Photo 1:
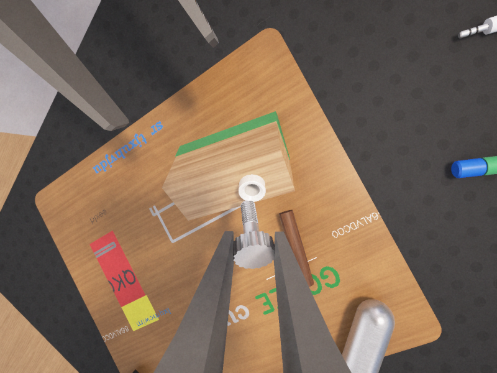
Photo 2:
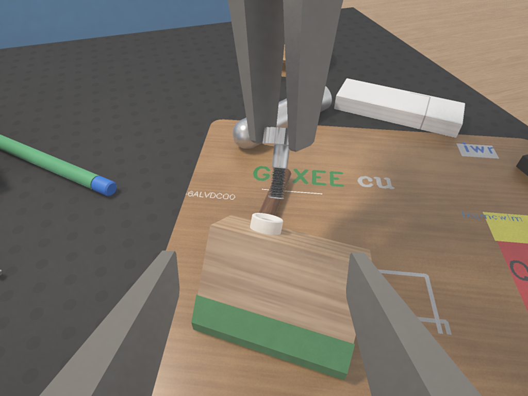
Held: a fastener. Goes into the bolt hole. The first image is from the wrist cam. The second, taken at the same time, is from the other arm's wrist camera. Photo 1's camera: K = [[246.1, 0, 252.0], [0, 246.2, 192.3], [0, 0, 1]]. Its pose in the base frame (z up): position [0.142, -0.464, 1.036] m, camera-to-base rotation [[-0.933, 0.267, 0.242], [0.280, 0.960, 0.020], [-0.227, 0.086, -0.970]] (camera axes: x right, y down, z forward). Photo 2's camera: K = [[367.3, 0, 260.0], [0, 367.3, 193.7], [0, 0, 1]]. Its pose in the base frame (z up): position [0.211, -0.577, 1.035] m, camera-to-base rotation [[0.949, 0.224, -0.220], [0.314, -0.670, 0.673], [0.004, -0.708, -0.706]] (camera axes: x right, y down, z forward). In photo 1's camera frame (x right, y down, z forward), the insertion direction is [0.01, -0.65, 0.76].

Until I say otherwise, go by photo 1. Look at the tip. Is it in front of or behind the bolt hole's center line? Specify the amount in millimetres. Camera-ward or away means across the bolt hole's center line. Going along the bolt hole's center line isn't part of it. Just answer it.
0 mm

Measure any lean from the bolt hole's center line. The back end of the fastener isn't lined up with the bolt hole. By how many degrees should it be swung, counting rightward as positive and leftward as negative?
-7°
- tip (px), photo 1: (247, 204)
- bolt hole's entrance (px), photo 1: (252, 192)
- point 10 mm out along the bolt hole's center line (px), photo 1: (251, 204)
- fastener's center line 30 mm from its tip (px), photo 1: (254, 252)
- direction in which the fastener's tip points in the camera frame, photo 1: [-0.11, -0.68, 0.73]
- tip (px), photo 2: (275, 198)
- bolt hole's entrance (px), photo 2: (267, 217)
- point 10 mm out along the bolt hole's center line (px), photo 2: (271, 197)
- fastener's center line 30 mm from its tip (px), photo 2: (283, 136)
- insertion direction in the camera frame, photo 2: [-0.19, 0.97, 0.16]
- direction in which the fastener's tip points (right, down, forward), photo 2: [-0.12, 0.99, 0.05]
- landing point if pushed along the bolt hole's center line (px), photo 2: (271, 218)
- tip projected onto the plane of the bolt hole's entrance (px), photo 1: (248, 192)

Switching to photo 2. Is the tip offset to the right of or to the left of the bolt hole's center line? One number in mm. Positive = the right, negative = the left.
2

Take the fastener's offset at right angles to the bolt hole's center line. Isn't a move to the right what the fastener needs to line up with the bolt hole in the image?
No
